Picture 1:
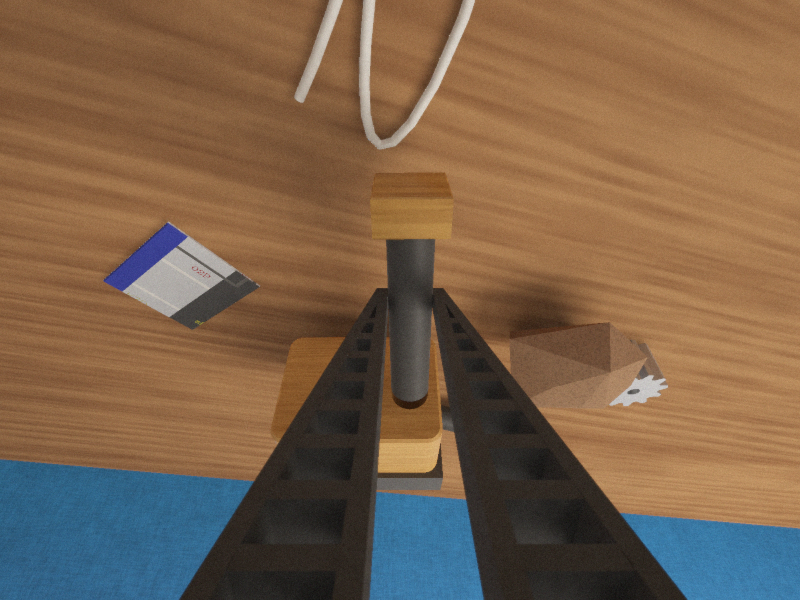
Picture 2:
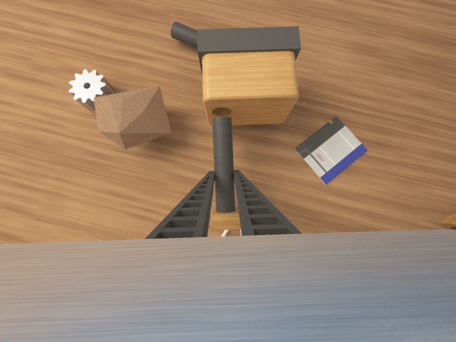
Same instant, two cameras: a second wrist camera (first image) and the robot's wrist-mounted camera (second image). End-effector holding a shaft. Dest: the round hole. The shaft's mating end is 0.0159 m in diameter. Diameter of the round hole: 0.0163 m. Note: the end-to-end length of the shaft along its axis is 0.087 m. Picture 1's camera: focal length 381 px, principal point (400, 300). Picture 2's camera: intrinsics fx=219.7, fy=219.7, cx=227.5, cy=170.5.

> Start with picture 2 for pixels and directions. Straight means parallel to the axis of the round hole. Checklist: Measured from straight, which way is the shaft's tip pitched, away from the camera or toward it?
The tip is pitched 12° toward the camera.
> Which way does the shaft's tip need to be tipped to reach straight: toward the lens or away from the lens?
Away from the lens, by 12°.
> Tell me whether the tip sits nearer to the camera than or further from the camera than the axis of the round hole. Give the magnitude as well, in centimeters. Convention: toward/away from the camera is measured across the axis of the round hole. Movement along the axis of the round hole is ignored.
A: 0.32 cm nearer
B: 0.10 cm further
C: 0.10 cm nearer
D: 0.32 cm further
C
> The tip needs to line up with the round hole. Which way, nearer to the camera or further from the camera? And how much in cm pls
further, 0.10 cm
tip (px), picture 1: (409, 386)
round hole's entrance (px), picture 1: (409, 392)
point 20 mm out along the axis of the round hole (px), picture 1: (410, 367)
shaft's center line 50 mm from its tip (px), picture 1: (410, 289)
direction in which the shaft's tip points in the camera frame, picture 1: [0.01, 0.82, 0.58]
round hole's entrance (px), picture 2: (221, 111)
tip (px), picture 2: (221, 118)
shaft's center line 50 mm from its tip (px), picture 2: (224, 180)
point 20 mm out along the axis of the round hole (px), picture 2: (222, 135)
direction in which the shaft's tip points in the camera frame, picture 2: [-0.04, -1.00, -0.04]
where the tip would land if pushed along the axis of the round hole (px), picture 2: (221, 111)
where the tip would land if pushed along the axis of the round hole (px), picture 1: (409, 394)
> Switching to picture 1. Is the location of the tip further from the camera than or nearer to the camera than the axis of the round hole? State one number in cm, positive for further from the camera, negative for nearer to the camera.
-0.10
